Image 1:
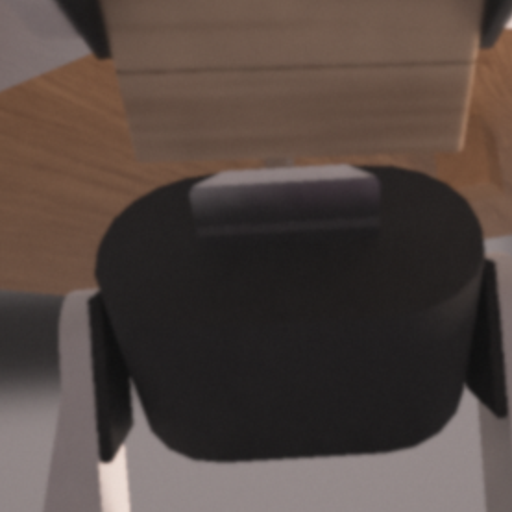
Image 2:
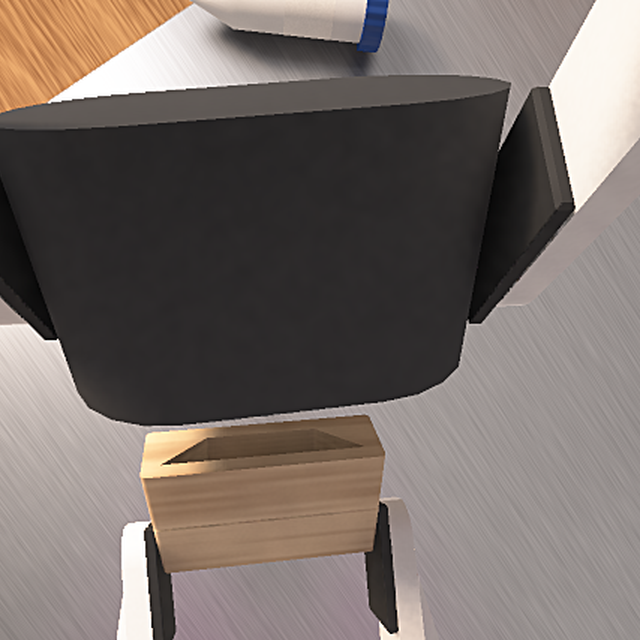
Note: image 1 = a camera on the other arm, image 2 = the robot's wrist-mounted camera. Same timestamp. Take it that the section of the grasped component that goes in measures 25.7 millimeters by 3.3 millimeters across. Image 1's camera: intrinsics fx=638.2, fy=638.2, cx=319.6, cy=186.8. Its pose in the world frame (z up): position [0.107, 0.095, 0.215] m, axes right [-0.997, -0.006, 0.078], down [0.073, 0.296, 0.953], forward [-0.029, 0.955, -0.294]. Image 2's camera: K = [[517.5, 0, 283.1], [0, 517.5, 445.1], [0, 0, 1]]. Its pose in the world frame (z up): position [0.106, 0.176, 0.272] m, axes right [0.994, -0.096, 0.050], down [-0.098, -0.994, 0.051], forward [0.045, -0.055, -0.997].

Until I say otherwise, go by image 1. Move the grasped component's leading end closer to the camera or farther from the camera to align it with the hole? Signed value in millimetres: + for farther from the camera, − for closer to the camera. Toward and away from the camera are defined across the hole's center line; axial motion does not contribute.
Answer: +0.2

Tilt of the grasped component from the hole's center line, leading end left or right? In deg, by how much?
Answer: left, 1.9°
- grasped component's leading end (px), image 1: (284, 174)
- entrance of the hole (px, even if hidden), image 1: (299, 129)
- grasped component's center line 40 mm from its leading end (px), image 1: (302, 361)
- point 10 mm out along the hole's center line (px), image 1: (301, 190)
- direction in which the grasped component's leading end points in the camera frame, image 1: [-0.04, -0.80, -0.60]
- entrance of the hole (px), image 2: (262, 444)
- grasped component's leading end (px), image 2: (274, 409)
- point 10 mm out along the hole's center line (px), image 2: (259, 394)
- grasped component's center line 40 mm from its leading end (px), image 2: (252, 121)
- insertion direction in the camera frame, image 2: [0.02, 0.79, 0.61]
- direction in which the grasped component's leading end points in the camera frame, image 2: [0.05, 0.78, 0.63]
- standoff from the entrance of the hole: 7.0 mm
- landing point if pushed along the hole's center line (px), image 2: (275, 443)
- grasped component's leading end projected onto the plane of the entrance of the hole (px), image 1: (281, 131)
